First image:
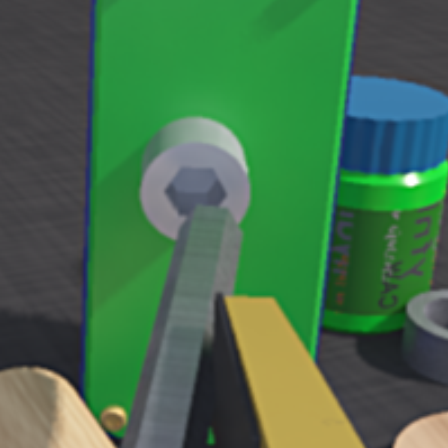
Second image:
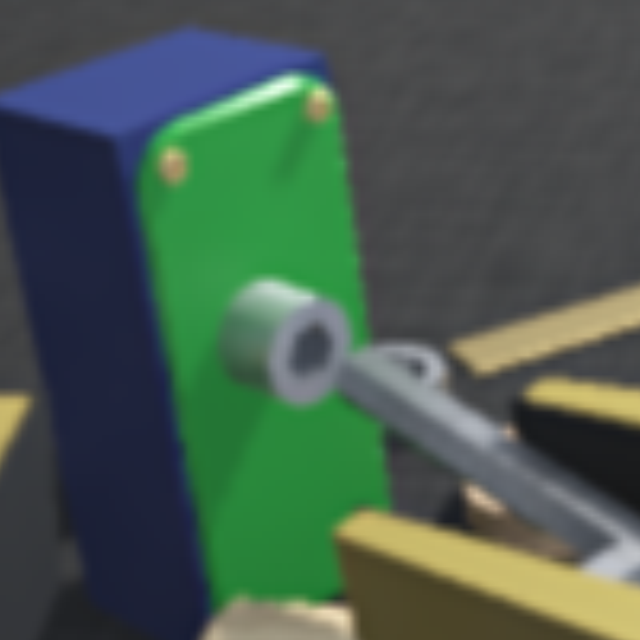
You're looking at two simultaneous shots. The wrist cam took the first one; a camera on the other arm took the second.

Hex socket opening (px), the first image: (195, 193)
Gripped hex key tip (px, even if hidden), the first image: (211, 228)
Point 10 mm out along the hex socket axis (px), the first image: (197, 218)
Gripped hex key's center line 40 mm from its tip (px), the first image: (176, 389)
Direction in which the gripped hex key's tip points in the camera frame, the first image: [0.19, -0.47, 0.86]
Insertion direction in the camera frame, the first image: [0.06, -0.38, 0.92]
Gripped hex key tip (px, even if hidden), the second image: (355, 373)
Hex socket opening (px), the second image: (311, 352)
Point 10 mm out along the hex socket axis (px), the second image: (355, 367)
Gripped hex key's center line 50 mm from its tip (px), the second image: (577, 519)
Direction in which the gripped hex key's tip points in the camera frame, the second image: [-0.64, -0.35, 0.69]
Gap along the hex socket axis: 6.9 mm
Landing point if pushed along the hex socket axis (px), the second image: (324, 362)
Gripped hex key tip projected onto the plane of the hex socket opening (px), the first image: (209, 211)
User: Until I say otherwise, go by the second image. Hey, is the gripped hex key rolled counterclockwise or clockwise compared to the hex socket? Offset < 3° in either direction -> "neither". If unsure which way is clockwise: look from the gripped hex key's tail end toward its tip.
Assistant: neither
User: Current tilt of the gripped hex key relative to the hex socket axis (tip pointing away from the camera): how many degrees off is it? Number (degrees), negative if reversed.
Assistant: +2
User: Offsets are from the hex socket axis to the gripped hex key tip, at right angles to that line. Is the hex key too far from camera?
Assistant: Yes
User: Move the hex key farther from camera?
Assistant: No
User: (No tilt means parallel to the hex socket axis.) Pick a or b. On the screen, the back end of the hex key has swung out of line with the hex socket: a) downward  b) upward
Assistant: a
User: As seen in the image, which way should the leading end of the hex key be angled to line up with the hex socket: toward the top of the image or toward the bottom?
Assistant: bottom
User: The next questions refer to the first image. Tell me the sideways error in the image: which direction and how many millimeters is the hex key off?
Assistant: Right, 2.0 mm
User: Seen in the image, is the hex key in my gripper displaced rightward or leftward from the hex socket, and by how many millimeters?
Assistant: Rightward, 2.0 mm
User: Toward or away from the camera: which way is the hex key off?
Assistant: Away from the camera
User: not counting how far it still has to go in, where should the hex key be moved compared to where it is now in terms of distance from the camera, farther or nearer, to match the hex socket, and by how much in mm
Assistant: nearer, 3.2 mm
